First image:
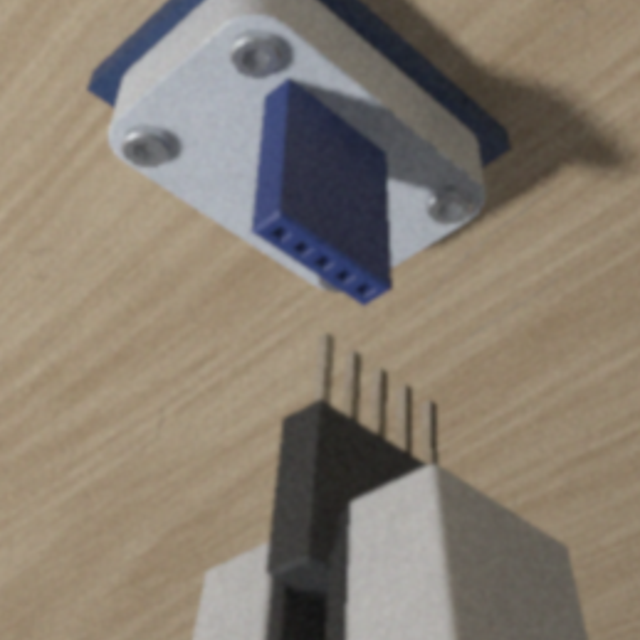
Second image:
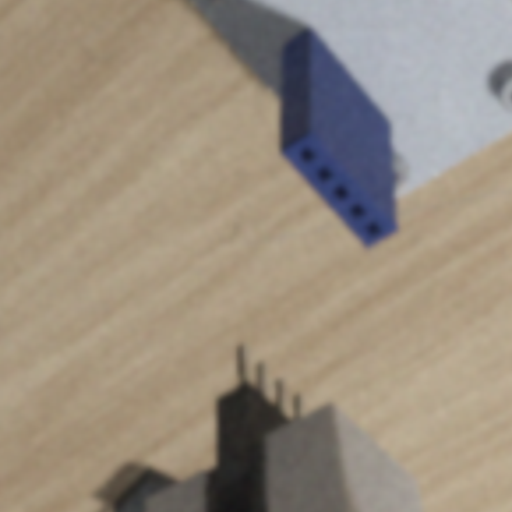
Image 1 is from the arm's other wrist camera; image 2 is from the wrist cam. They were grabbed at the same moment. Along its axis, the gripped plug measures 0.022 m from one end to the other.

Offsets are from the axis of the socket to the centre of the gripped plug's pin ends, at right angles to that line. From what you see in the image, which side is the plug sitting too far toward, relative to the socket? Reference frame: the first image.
The right
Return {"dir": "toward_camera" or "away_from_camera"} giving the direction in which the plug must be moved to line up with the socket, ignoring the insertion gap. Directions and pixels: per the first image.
{"dir": "away_from_camera"}
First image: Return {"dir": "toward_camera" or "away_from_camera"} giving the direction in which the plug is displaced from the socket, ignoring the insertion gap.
{"dir": "toward_camera"}
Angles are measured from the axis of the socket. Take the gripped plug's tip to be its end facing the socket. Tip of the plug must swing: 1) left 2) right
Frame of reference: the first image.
1
